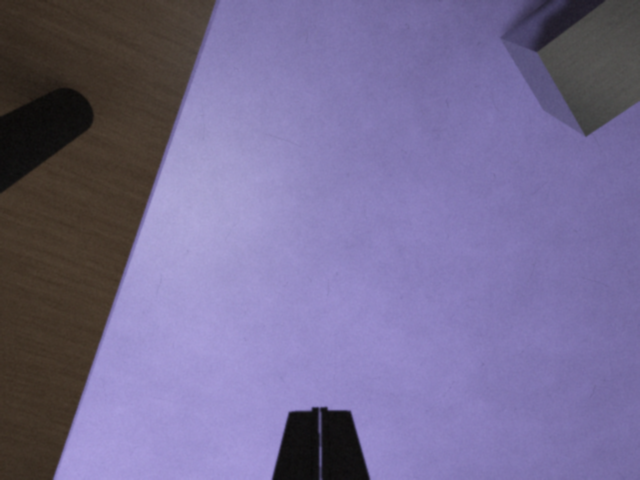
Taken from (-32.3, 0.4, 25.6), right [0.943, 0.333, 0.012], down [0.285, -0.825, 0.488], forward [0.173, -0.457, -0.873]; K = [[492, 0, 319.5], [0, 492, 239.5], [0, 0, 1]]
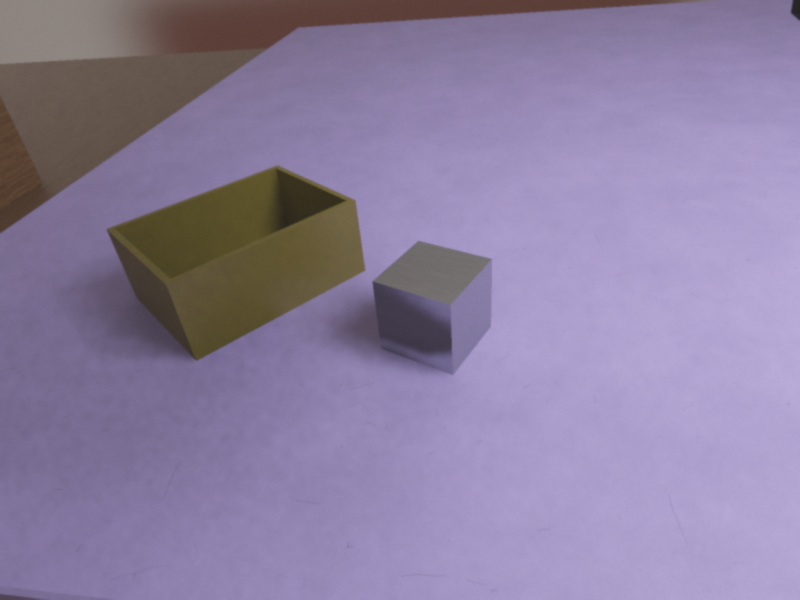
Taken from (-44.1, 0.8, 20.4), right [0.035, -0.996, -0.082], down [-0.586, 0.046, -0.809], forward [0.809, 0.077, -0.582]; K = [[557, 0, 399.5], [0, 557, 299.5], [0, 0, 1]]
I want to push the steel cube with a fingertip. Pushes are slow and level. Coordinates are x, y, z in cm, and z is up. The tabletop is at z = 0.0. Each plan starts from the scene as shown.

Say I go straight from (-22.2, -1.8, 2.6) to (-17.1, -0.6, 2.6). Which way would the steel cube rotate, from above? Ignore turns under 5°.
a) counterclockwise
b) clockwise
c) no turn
a

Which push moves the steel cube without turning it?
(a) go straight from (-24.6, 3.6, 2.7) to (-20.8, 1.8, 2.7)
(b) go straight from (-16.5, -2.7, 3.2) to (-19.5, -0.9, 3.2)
(a)

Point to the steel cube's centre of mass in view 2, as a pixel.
(435, 305)
